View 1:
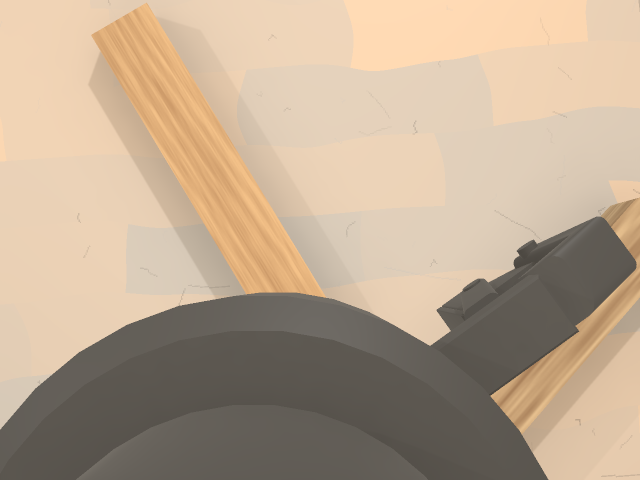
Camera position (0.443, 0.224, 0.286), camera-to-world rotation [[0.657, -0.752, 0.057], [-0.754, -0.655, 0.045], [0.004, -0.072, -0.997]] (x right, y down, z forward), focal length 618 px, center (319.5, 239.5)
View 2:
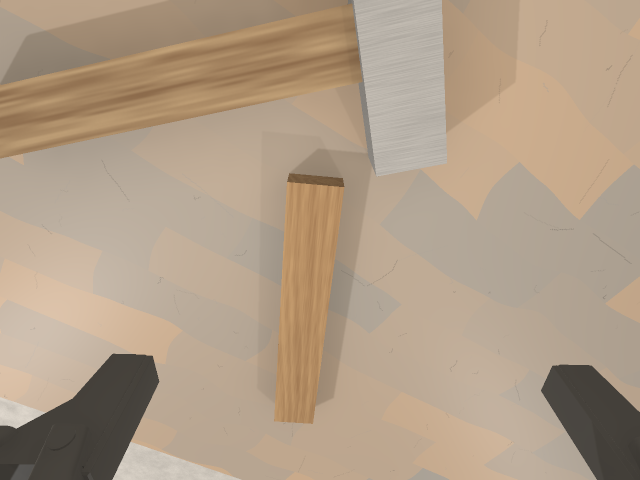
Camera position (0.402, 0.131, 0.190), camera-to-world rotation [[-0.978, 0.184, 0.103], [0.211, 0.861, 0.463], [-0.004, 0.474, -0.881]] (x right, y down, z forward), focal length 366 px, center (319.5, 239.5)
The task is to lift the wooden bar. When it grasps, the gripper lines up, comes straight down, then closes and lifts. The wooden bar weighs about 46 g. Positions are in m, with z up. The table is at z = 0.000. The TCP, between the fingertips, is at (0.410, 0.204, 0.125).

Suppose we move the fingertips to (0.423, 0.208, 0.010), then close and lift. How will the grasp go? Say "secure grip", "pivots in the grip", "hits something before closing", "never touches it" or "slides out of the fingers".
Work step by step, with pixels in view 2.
Open fingertips: (221, 210) and (404, 215)
Their height above the table: 0.010 m
Way in: clear.
The fingers overlap it by 0.004 m from their tips.
Width at the pads: 0.029 m
Once gripped, the pads press on it head-on.
Weight: about 46 g
Center of mass: (303, 319), 0.077 m horizontally from the middle of where it's gripped
The pads can hold that.
Answer: secure grip

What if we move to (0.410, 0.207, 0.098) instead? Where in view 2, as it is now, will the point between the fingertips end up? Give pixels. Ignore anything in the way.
(347, 313)

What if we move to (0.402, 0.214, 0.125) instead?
(387, 395)

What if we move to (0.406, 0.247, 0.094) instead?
(375, 384)
